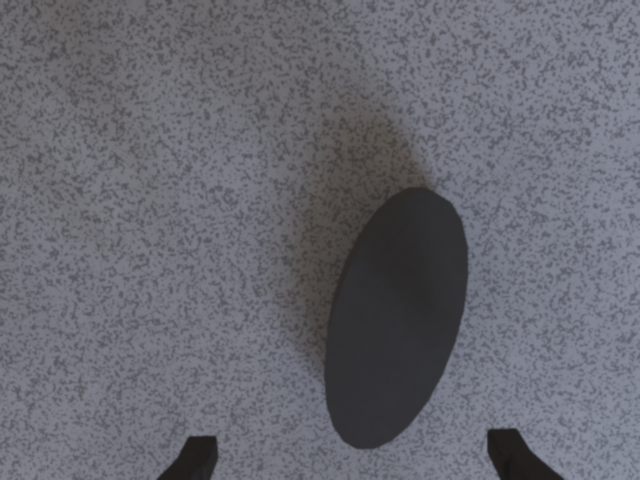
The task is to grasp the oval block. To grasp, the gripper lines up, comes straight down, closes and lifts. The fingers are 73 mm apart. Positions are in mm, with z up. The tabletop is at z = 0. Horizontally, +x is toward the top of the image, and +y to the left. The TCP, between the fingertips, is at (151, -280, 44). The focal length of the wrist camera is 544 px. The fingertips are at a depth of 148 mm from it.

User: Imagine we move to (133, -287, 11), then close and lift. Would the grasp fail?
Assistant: Yes.
